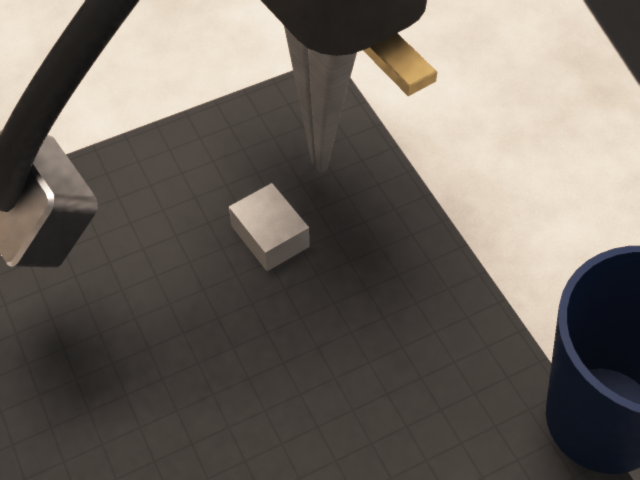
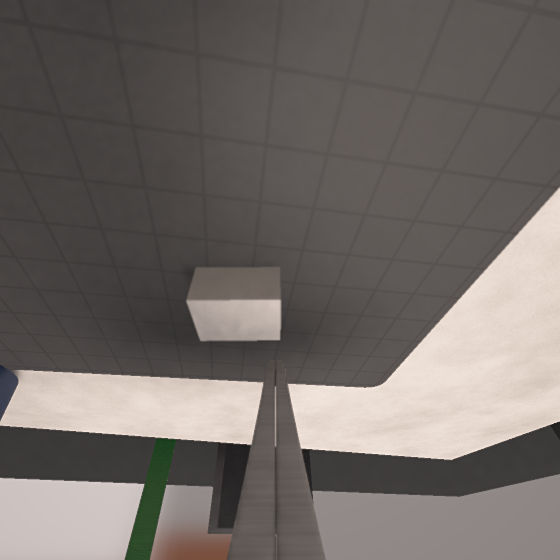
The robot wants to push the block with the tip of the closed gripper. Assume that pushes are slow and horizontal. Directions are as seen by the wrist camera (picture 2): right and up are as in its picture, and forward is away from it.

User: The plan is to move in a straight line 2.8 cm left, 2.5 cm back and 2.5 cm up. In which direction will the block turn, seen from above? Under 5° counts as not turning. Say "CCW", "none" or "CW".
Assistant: CW

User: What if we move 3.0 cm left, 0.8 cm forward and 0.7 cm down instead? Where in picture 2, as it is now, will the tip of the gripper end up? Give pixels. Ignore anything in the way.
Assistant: (214, 370)

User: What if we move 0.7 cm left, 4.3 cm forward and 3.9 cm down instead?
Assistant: (265, 405)

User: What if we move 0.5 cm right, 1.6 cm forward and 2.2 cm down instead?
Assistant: (286, 395)

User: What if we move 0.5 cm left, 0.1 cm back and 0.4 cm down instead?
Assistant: (264, 371)

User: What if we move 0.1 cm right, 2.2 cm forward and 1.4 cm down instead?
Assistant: (278, 376)
